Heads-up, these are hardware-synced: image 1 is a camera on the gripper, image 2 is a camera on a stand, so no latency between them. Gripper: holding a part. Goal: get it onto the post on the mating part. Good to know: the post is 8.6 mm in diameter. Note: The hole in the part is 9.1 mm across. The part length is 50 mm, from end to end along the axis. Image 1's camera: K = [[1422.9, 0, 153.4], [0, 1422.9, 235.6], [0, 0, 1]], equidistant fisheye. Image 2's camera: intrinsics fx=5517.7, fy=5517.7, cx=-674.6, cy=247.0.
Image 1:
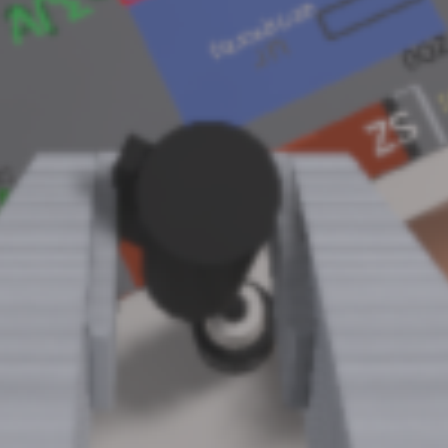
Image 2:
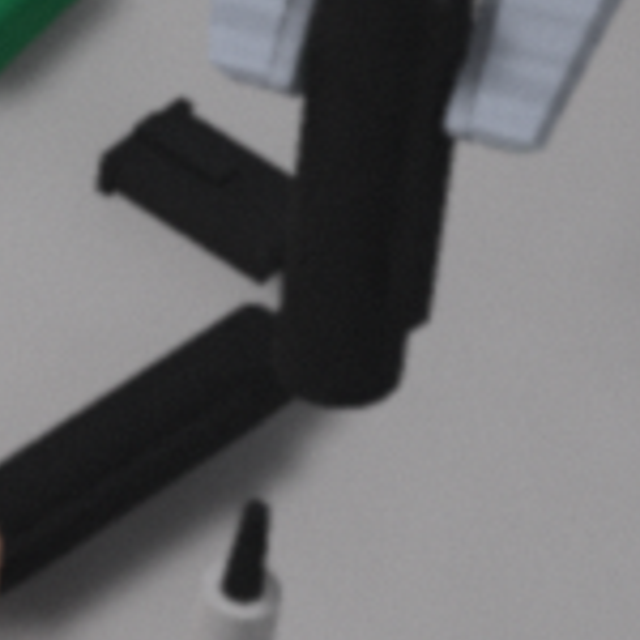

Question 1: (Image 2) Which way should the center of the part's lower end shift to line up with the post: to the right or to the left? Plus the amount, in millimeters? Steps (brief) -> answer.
Leading end at [337, 367], post at [257, 509]
Gap along the axis ≈ 21.9 mm
Pushed straight on, it lands at [302, 531]
Its miss has a component of 48.3 px to the right
Scale that way ≈ 10.81 px/mm
Offset = 48.3 / 10.81 = 4.5 mm
Answer: Left, 4.5 mm
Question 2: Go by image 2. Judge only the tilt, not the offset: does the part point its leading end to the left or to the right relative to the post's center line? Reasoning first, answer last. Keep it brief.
Leading end at [337, 367]
30 mm back along its center line: [369, 119]
If it were straight, that would be at [389, 125]
The difference has a component of 20.4 px to the left
At about 11.65 px/mm, that's 20.4 / 11.65 = 1.8 mm
Its top leans asin(1.8 / 30) = 3° that way, so its leading end points to the right
Answer: Right
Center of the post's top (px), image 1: [233, 299]
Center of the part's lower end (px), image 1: [193, 271]
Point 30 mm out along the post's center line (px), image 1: [232, 269]
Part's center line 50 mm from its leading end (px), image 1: [209, 192]
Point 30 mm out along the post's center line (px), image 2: [304, 282]
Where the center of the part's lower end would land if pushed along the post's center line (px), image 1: [198, 293]
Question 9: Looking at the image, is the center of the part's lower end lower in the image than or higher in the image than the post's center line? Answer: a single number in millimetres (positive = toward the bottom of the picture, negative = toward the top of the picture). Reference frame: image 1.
-0.9
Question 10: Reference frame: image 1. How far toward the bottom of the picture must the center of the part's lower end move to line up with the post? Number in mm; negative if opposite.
0.9
